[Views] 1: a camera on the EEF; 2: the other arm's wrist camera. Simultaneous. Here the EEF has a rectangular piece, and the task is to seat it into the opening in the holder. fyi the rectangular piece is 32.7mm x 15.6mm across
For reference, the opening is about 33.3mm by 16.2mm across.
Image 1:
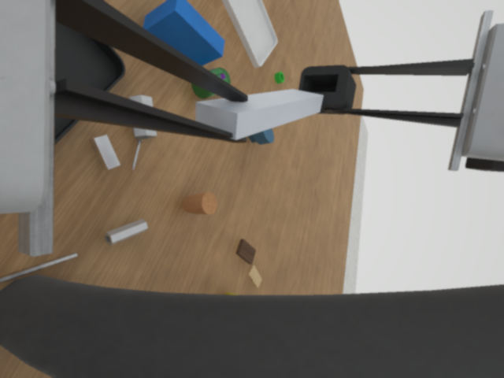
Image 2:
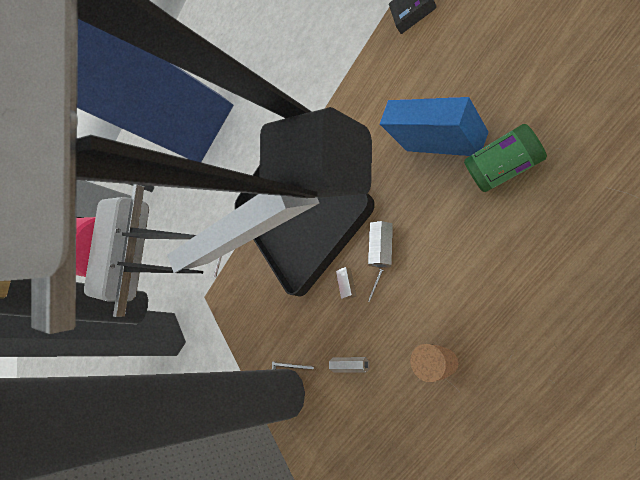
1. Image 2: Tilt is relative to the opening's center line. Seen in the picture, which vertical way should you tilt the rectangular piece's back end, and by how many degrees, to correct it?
Up, 21°
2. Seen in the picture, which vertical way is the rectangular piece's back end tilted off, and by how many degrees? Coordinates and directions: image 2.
Down, 21°
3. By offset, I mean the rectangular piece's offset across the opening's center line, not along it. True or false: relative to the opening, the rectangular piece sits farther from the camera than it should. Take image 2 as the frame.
True
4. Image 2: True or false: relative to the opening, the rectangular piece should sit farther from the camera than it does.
False
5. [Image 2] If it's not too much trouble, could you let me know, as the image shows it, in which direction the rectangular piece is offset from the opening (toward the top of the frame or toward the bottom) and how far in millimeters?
Toward the bottom of the frame, 19 mm
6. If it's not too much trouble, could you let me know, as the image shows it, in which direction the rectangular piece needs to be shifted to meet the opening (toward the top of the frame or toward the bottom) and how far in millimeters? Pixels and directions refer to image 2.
Toward the top of the frame, 19 mm
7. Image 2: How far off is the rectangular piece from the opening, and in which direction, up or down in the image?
19 mm down
